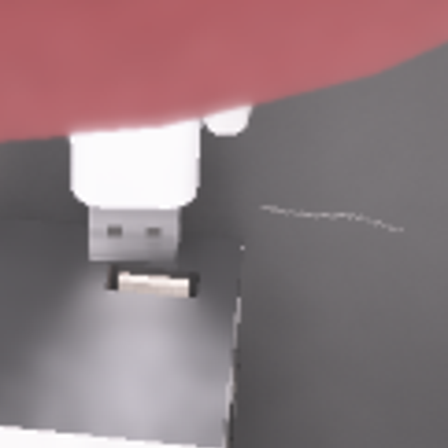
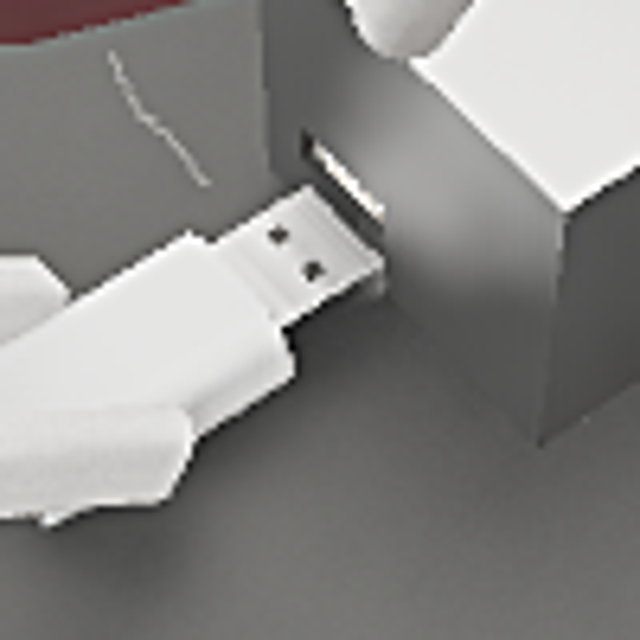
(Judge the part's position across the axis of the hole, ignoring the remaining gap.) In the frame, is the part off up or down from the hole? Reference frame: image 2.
down
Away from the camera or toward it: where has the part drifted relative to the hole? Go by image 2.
Away from it
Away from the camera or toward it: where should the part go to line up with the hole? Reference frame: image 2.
Toward it
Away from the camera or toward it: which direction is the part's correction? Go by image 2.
Toward the camera.
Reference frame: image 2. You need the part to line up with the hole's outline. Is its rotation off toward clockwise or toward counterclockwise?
It's off toward counterclockwise.
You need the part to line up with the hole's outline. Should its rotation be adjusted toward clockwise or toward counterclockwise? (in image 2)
It should be adjusted toward clockwise.
